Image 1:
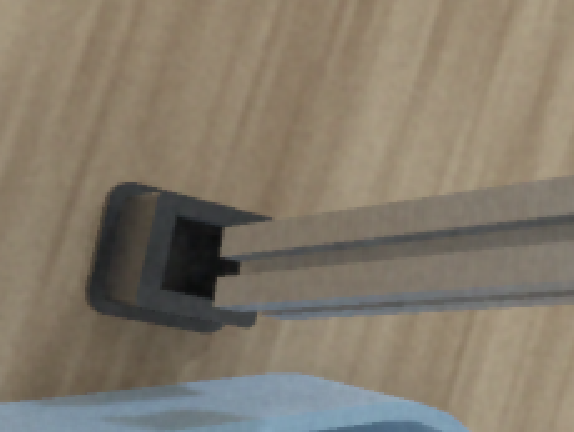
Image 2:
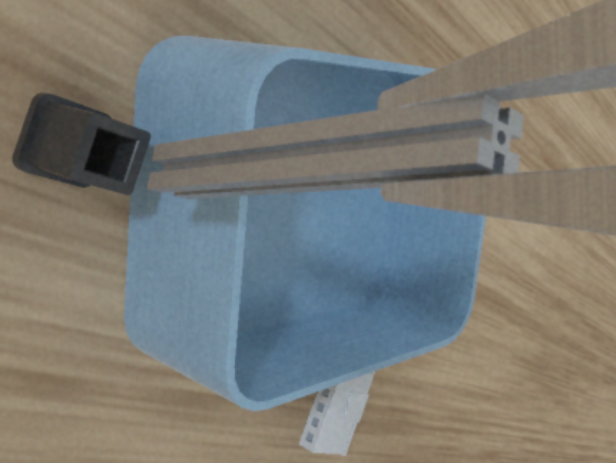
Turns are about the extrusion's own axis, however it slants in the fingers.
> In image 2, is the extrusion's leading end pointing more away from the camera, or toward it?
away

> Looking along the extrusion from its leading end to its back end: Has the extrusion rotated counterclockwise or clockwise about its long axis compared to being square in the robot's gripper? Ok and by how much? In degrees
counterclockwise, 13.1°

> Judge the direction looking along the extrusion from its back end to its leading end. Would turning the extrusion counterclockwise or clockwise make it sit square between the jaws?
counterclockwise
